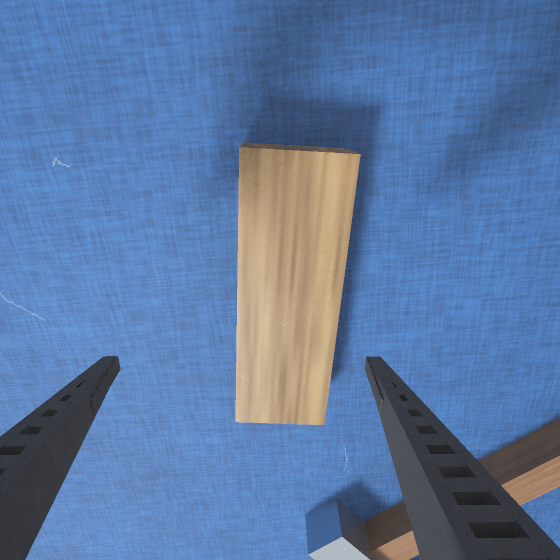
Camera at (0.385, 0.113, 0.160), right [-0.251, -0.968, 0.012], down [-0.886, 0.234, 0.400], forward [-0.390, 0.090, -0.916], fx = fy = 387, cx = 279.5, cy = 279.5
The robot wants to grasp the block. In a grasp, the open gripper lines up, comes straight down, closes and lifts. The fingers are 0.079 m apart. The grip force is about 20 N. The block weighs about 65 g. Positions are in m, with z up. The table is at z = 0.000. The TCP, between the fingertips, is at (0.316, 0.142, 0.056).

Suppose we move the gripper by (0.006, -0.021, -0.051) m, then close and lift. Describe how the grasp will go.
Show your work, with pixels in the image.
Open fingertips: (203, 270) and (386, 271)
Their height above the table: 0.006 m
Way in: clear.
The fingers overlap it by 0.016 m from their tips.
Width at the pads: 0.041 m
Once gripped, the pads press on it head-on.
Weight: about 65 g
Center of mass: (287, 296), 0.010 m horizontally from the middle of where it's gripped
The pads can hold that.
Answer: It's held firmly, and lifts cleanly.

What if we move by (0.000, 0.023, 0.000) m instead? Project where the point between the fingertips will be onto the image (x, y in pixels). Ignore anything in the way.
(175, 378)

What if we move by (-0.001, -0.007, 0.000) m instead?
(264, 359)

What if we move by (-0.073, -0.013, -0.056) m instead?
(315, 405)
